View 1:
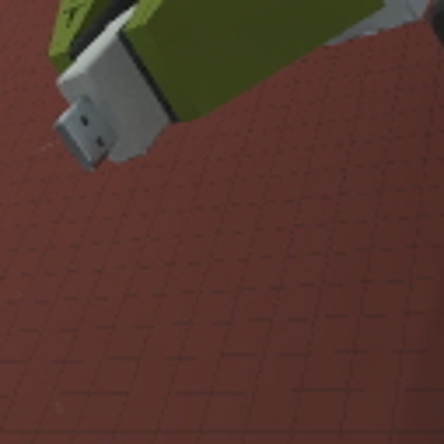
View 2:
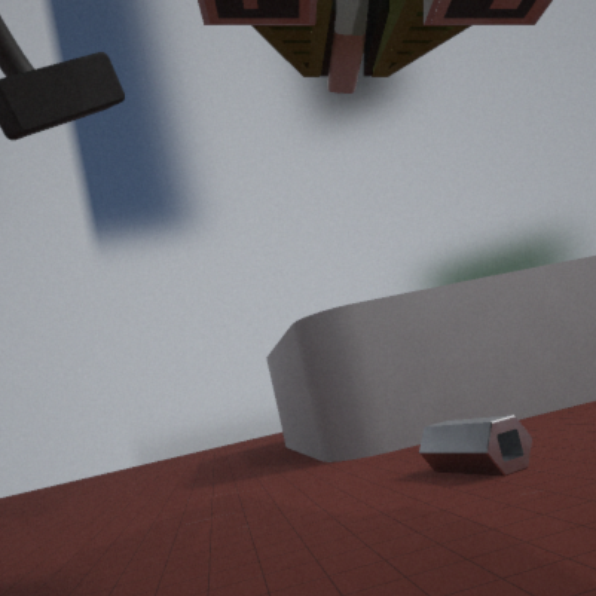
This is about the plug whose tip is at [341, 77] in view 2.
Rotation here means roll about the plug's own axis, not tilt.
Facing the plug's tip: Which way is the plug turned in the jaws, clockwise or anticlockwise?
Anticlockwise
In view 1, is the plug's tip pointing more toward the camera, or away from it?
Toward
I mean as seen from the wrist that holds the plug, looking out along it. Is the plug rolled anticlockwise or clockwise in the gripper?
Clockwise
